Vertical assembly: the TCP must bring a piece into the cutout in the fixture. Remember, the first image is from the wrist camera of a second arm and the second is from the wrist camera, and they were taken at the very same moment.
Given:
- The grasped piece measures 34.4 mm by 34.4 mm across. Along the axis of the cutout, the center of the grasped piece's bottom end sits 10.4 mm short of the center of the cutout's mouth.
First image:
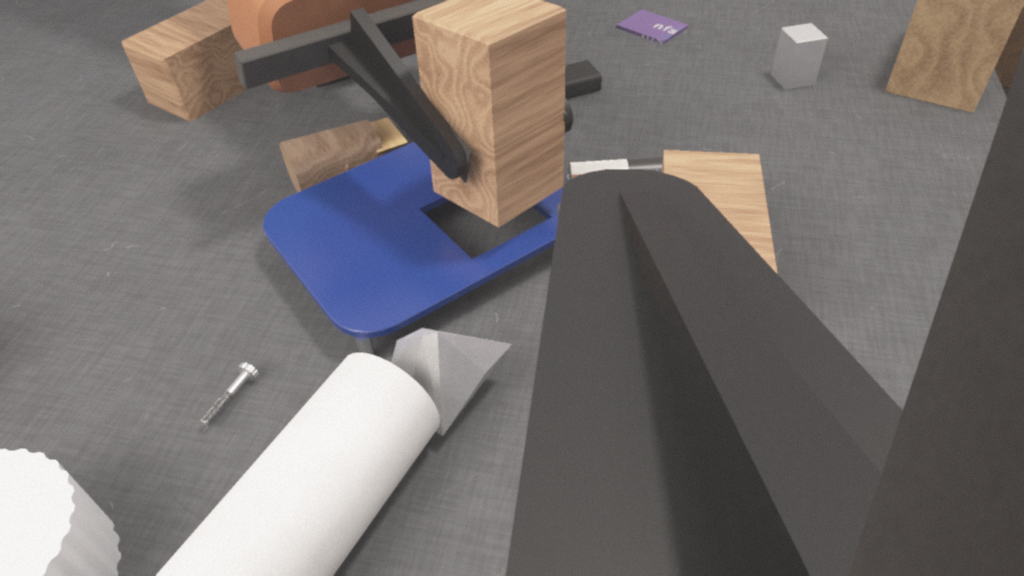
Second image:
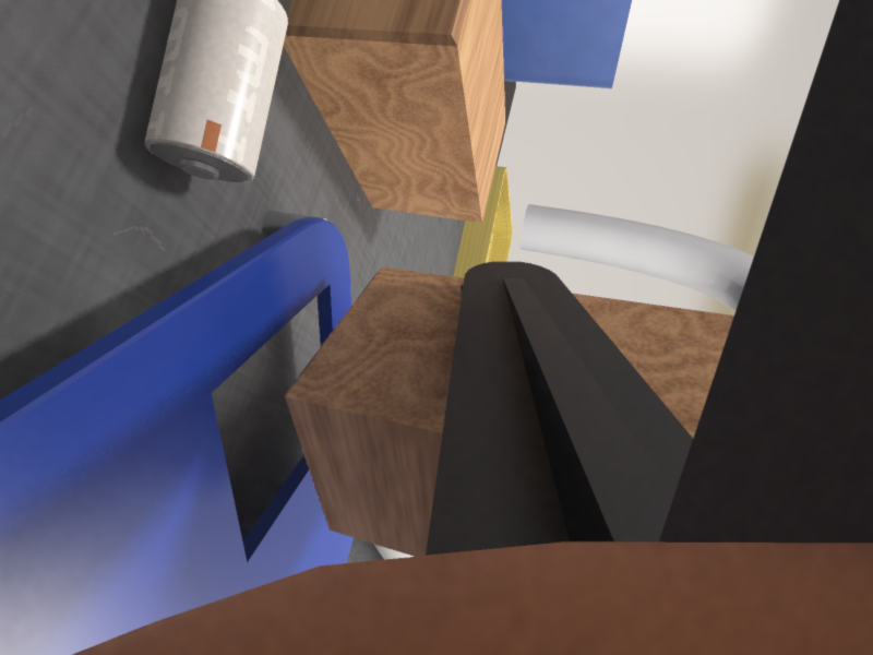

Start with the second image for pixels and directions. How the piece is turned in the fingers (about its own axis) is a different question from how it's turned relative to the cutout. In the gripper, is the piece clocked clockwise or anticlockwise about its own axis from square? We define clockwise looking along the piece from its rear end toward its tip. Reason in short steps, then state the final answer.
Across its tip, its midline runs from (307, 464) to (384, 340)
Square in the fingers, that would run from (304, 452) to (385, 350)
So it's rolled about 10° anticlockwise
Final answer: Anticlockwise

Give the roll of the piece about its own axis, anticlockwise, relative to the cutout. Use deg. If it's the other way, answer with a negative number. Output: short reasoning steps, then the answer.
Across its tip, its midline runs from (307, 464) to (384, 340)
Matched to the cutout, that would run from (304, 452) to (385, 350)
So it's rolled about 10° anticlockwise
Final answer: 10

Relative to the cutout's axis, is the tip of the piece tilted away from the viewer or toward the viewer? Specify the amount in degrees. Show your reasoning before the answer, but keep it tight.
If it were straight, the piece would be seen about 71° from end-on
It's seen about 66° from end-on
Its rear end leans 71 - 66 = 5° toward the viewer, so its tip points away from the viewer
Final answer: 5° away
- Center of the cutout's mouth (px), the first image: (484, 212)
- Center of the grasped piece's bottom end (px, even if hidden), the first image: (498, 191)
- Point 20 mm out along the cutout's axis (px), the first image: (481, 170)
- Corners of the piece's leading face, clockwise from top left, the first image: (438, 193), (498, 159), (558, 189), (498, 227)
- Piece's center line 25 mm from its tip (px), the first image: (495, 132)
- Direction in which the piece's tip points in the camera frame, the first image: [0.04, 0.75, 0.66]
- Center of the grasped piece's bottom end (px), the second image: (350, 394)
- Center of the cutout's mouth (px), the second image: (291, 414)
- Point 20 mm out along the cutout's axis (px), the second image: (392, 439)
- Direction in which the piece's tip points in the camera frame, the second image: [-0.94, -0.16, 0.29]
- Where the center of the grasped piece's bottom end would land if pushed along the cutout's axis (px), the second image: (299, 383)
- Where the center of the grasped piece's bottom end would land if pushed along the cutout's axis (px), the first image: (500, 212)
